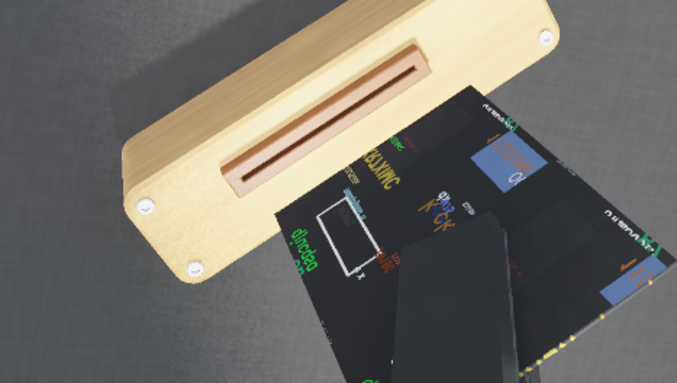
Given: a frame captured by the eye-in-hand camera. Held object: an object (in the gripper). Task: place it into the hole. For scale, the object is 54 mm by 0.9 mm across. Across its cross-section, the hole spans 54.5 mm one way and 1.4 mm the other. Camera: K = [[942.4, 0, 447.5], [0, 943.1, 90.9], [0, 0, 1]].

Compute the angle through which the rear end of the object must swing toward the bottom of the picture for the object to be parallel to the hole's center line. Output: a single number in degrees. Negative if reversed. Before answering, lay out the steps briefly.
Tip at (374, 149)
50 mm back along its center line: (451, 251)
If it were straight, that would be at (444, 241)
The difference has a component of 11.3 px toward the bottom of the picture
At about 4.94 px/mm, that's 11.3 / 4.94 = 2.3 mm
Its rear end leans asin(2.3 / 50) = 3° that way, so its tip points toward the top of the picture
Answer: -3
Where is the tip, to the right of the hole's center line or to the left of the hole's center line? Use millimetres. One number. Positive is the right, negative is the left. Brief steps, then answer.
Tip at (374, 149), hole at (330, 123)
Gap along the axis ≈ 36.5 mm
Pushed straight in, it lands at (339, 102)
Its miss has a component of 10.1 px to the right
Scale that way ≈ 3.72 px/mm
Offset = 10.1 / 3.72 = 2.7 mm
Answer: 2.7
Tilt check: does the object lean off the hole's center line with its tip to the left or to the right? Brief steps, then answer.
Tip at (374, 149)
50 mm back along its center line: (451, 251)
If it were straight, that would be at (444, 241)
The difference has a component of 6.9 px to the right
At about 5.22 px/mm, that's 6.9 / 5.22 = 1.3 mm
Its rear end leans asin(1.3 / 50) = 1° that way, so its tip points to the left
Answer: left
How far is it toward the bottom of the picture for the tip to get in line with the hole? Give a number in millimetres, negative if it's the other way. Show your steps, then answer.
Tip at (374, 149), hole at (330, 123)
Gap along the axis ≈ 36.5 mm
Pushed straight in, it lands at (339, 102)
Its miss has a component of 19.3 px toward the top of the picture
Scale that way ≈ 3.57 px/mm
Offset = 19.3 / 3.57 = 5.4 mm
Answer: 5.4
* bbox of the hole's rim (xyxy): [243, 67, 413, 180]
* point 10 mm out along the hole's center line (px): (338, 135)
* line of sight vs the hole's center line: 22 degrees
